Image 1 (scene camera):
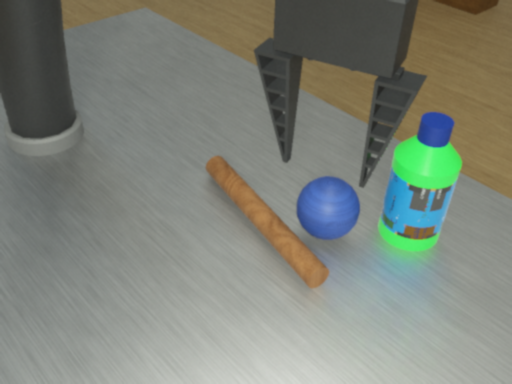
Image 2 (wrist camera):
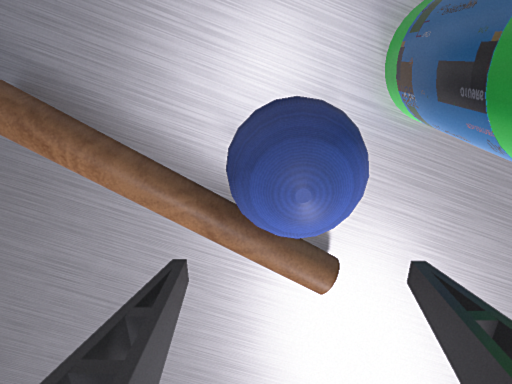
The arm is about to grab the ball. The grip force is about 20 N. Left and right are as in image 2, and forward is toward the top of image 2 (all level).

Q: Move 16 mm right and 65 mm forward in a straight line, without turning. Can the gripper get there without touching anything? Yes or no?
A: No
